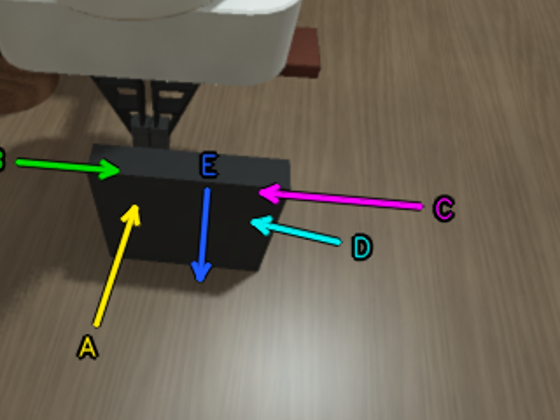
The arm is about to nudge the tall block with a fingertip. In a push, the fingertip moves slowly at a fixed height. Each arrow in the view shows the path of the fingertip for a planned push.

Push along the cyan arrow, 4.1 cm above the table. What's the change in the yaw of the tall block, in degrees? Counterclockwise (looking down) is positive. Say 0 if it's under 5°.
0
